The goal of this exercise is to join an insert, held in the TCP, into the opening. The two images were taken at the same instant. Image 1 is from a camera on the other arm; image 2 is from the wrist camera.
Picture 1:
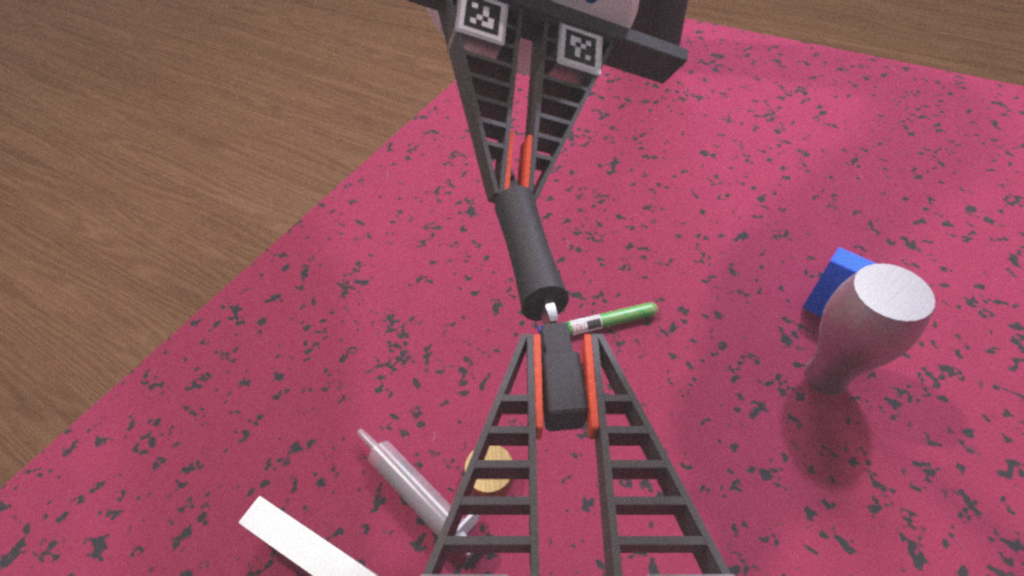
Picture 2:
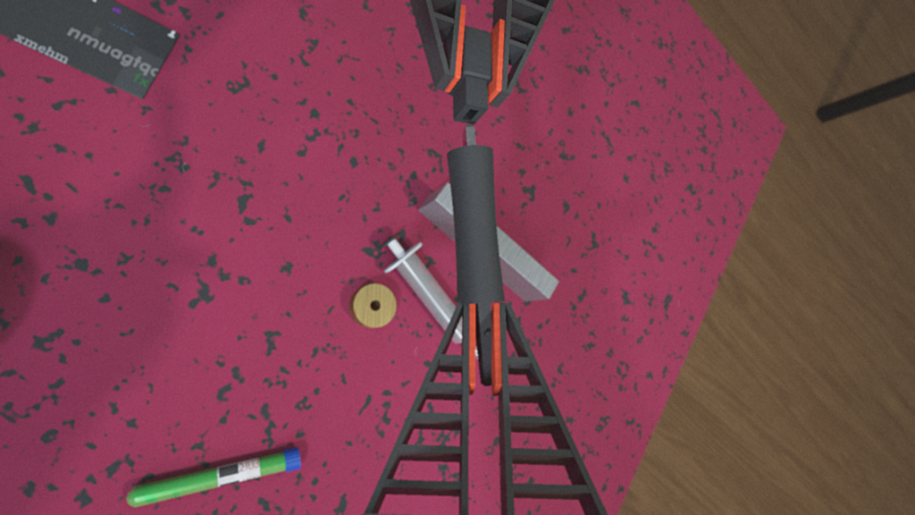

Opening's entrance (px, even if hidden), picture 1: (553, 332)
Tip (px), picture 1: (551, 325)
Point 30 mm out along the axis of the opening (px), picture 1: (539, 242)
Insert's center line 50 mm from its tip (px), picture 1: (514, 203)
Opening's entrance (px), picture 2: (470, 114)
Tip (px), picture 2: (468, 127)
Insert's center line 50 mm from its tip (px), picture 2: (481, 302)
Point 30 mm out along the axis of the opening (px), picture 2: (473, 215)
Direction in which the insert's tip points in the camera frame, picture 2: [-0.07, -0.99, 0.08]
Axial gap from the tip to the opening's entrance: 3 mm
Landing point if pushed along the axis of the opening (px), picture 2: (467, 117)
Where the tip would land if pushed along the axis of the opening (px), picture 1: (553, 336)
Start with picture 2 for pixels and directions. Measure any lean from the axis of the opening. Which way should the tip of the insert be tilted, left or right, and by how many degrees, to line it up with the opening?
Right, 3 degrees
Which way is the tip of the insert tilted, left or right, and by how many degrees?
Left, 3 degrees
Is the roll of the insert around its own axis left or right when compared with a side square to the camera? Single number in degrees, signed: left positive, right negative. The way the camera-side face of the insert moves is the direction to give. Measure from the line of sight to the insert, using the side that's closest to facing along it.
-13
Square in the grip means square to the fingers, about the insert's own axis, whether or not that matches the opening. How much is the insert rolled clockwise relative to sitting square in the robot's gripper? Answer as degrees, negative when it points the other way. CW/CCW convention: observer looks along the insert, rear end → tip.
+8
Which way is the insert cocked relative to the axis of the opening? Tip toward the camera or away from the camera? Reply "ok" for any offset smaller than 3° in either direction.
Toward
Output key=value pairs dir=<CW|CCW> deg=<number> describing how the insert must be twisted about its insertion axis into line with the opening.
dir=CW deg=12
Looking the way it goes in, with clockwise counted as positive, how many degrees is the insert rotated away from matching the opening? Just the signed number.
-12
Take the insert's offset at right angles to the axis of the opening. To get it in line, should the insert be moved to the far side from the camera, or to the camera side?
To the camera side, 2 mm.
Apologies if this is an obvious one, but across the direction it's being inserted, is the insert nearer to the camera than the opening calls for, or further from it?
further
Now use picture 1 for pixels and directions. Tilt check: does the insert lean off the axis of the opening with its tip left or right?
Right
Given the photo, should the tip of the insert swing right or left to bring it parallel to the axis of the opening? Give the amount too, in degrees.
Left, 7°
